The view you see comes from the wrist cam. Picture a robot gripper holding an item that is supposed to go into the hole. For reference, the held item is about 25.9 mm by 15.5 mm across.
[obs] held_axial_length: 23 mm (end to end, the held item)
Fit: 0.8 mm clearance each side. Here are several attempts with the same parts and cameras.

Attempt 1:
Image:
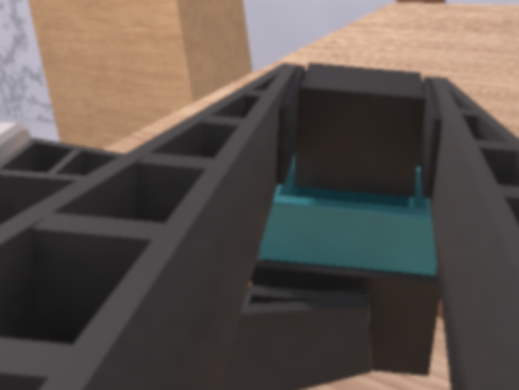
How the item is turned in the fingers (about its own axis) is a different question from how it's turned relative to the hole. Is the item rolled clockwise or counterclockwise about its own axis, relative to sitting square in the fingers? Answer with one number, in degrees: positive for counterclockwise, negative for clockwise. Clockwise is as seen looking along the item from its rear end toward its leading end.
0
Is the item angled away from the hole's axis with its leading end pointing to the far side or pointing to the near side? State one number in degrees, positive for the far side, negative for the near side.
0
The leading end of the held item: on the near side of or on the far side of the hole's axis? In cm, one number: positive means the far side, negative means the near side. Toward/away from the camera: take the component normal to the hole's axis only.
0.0
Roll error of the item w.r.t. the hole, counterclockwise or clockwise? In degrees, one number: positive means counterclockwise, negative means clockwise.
0

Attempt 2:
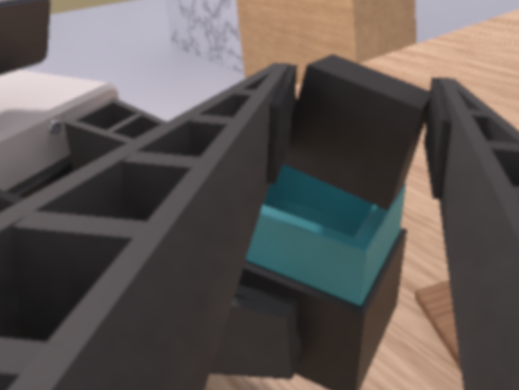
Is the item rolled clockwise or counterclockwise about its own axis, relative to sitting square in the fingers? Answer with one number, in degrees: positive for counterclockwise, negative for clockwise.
-16
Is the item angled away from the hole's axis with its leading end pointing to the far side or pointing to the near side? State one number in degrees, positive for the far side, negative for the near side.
-8
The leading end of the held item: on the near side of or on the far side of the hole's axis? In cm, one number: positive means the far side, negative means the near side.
-0.2
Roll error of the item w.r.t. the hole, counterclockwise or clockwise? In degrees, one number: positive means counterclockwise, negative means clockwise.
+3

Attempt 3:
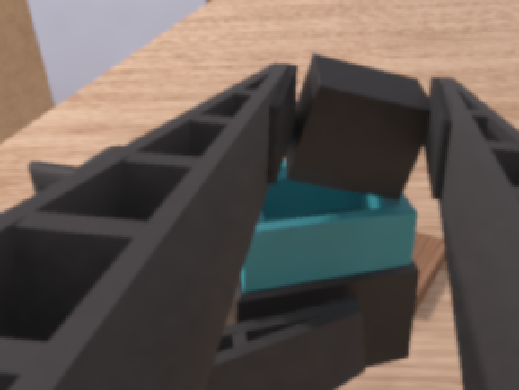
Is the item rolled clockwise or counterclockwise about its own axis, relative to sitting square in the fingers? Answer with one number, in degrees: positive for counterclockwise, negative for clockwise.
+12
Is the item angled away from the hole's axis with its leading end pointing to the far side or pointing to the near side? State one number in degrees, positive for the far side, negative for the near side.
+4
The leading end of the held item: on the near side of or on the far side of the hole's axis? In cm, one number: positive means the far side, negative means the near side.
+0.1
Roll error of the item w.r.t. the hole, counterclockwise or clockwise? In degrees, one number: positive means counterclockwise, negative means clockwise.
-8

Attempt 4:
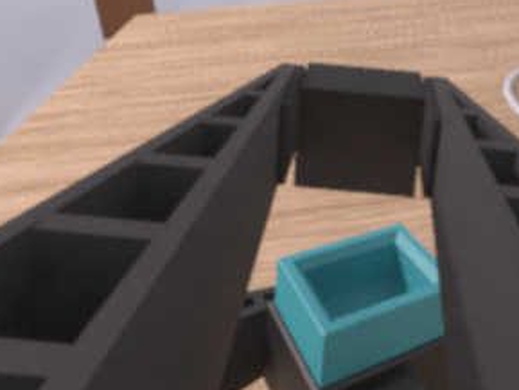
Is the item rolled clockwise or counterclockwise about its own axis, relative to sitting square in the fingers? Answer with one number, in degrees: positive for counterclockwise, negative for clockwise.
0
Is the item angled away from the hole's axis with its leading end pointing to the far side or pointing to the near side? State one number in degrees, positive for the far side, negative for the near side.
0
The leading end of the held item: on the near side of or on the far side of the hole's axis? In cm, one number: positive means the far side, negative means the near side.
-0.3
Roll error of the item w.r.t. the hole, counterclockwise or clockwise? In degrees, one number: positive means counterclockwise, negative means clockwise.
-32

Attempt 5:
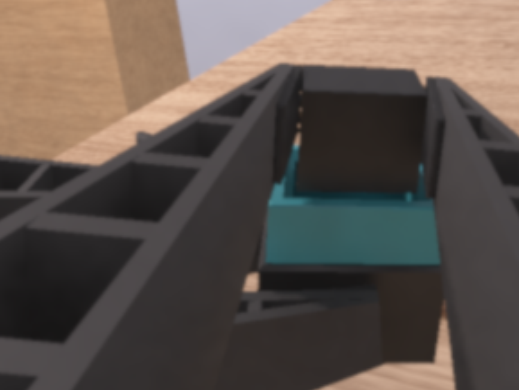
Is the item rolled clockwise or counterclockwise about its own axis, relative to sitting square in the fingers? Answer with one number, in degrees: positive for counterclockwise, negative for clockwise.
+7
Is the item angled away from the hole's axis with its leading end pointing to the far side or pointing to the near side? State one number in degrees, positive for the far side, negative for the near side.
0
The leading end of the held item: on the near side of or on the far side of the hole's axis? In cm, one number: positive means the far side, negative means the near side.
-0.1
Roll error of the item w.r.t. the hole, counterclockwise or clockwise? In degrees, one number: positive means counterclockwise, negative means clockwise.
0

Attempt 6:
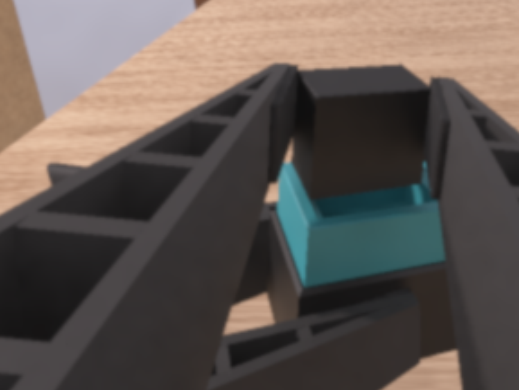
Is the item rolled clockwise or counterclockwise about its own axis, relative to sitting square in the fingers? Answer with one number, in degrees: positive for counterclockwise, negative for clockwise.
+23
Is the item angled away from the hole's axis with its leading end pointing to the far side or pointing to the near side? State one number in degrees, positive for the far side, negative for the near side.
0
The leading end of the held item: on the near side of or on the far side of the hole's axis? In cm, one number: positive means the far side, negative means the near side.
-0.1
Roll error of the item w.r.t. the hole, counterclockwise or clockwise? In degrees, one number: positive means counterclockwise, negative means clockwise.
+1

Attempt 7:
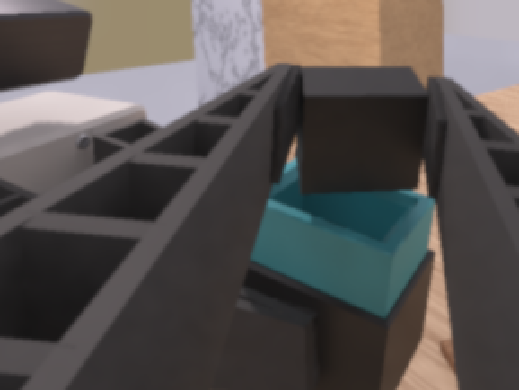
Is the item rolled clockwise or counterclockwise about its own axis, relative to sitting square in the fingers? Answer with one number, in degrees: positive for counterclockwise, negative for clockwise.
+12
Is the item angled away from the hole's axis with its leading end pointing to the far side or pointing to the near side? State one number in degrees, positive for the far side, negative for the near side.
+7
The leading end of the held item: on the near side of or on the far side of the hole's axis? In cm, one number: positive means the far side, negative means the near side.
+0.3
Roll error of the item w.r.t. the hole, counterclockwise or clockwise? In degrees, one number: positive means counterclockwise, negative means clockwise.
+36

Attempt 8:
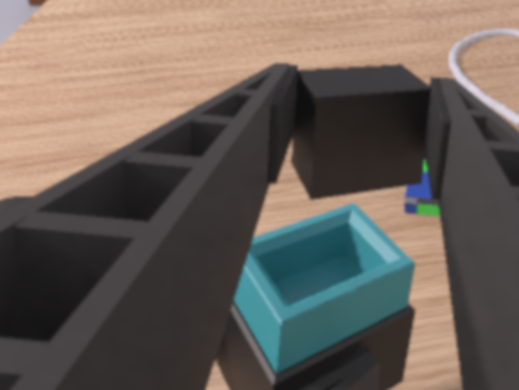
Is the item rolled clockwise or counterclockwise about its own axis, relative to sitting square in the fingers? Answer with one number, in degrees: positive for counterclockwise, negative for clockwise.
+24
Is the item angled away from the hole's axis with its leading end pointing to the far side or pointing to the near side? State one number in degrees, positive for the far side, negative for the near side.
-3
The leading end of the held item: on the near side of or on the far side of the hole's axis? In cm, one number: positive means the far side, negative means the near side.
-0.2
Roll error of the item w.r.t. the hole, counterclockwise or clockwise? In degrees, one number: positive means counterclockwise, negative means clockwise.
-14
